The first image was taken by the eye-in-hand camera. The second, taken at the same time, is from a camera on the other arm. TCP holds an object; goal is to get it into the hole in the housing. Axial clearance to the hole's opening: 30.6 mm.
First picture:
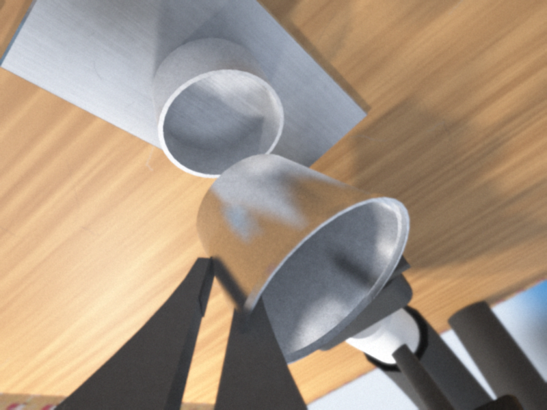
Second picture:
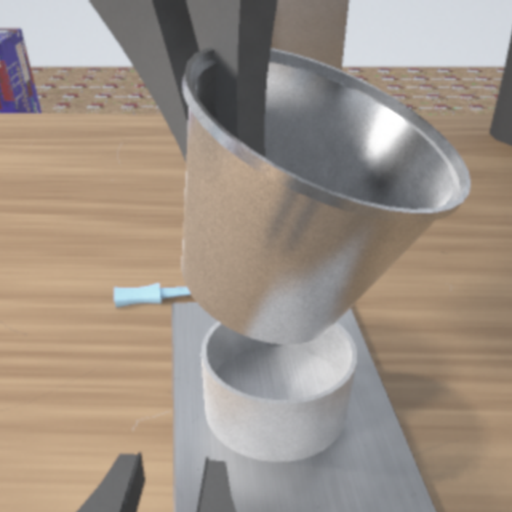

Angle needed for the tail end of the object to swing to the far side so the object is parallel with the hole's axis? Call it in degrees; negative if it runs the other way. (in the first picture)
+2.8
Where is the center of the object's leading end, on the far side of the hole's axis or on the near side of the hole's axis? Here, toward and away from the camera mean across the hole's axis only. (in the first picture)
far side
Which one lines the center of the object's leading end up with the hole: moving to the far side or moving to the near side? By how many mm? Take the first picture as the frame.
near side, 12.4 mm
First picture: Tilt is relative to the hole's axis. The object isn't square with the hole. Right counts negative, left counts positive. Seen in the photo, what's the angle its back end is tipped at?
-18.8°
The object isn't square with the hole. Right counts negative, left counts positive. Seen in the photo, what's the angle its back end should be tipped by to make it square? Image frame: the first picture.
18.8°
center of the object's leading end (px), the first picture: (250, 207)
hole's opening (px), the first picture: (223, 130)
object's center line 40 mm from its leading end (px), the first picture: (325, 282)
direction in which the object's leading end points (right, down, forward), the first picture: [-0.57, -0.53, 0.62]
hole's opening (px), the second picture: (278, 348)
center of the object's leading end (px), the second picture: (261, 283)
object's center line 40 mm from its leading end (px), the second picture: (326, 134)
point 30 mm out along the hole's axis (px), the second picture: (283, 263)
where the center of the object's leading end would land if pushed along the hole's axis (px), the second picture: (259, 372)
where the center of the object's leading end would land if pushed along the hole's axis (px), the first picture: (231, 154)
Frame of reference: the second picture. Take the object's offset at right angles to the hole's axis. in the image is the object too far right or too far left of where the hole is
too far left
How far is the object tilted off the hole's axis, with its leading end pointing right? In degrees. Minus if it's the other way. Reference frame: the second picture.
-18.3
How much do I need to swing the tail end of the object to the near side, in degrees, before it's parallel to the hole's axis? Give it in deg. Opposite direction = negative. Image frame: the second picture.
-5.1
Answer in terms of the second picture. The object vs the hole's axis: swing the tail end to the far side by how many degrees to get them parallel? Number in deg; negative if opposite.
+5.1
